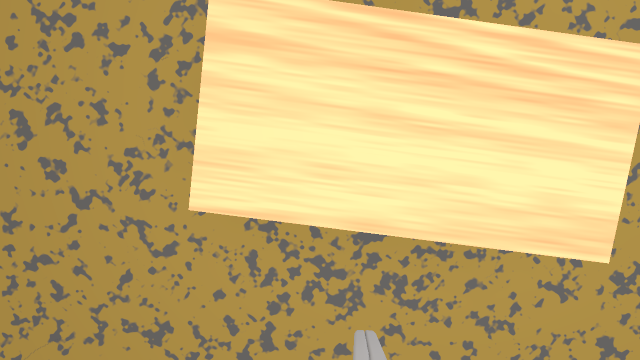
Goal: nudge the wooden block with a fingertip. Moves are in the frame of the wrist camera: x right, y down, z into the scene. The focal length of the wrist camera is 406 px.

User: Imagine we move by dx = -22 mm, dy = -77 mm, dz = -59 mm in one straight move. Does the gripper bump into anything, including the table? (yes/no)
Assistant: yes

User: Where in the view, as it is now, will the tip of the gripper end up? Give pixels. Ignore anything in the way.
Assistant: [274, 23]

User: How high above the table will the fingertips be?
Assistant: 85 mm

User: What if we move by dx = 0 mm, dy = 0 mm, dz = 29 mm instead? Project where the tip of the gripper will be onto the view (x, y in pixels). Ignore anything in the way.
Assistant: [356, 306]
